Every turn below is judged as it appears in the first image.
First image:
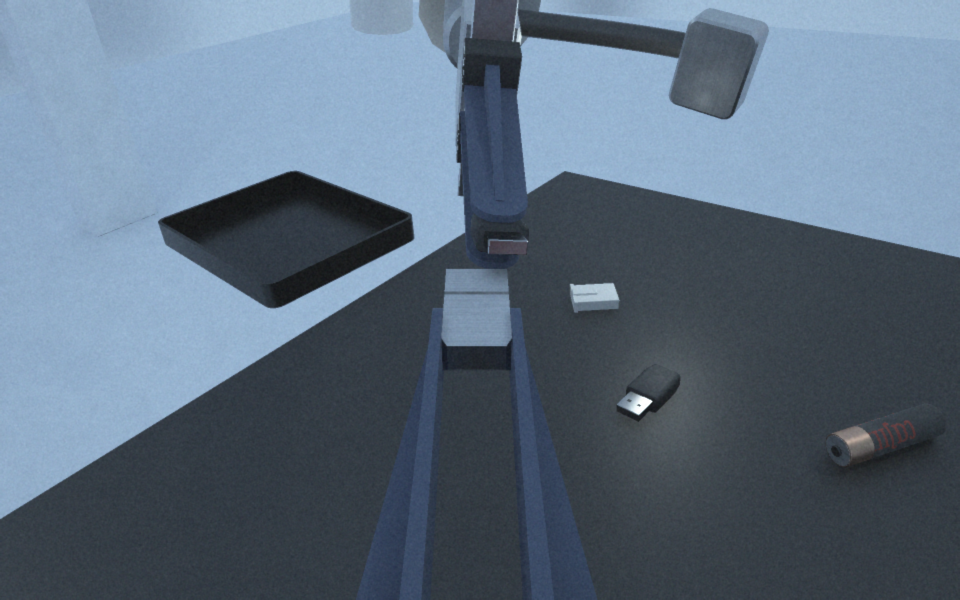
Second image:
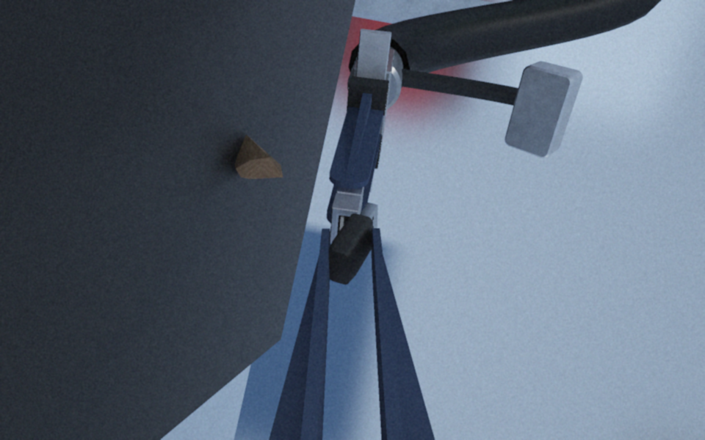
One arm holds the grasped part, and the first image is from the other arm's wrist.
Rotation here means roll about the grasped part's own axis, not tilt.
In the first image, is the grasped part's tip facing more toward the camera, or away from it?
toward
